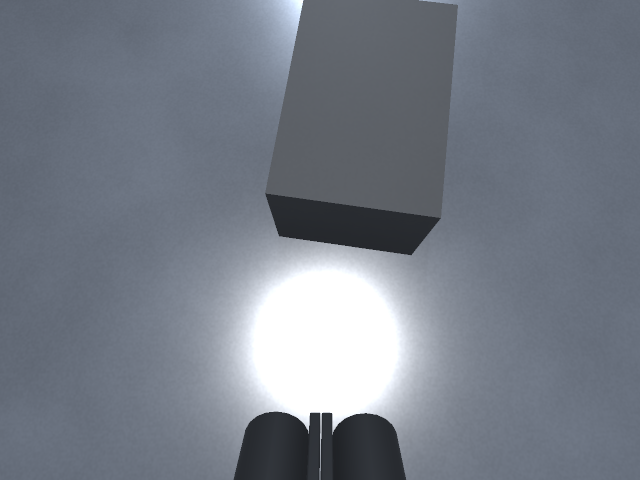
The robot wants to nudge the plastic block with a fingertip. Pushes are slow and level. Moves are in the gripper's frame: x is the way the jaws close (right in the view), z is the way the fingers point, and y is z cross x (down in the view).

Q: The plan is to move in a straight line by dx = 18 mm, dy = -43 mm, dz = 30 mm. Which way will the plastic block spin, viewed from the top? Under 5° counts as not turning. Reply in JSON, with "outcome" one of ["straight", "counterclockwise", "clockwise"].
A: {"outcome": "counterclockwise"}
